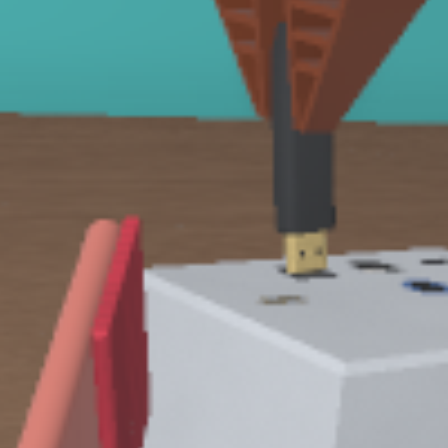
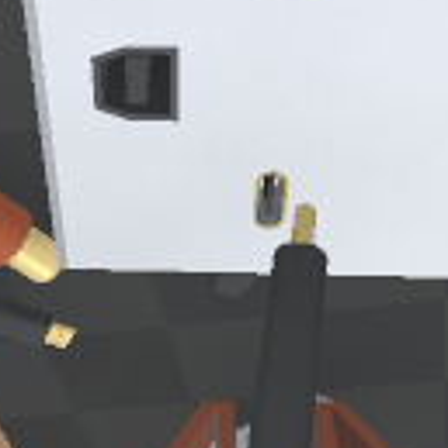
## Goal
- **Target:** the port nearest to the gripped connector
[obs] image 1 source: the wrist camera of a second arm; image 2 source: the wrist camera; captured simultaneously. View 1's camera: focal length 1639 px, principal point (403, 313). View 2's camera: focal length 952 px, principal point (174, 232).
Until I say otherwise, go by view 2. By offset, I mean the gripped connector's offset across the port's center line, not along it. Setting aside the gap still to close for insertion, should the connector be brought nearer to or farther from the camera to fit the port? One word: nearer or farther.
farther
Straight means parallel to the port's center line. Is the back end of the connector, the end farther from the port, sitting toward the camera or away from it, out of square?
Away from it
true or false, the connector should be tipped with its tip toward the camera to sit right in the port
false
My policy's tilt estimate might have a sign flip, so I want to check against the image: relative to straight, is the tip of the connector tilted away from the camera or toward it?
The tip is tilted toward the camera.
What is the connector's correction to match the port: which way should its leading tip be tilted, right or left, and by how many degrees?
Left, 8 degrees
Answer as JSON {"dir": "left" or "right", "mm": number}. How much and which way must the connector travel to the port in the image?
{"dir": "left", "mm": 3.7}
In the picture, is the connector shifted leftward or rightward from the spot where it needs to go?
It's shifted rightward.
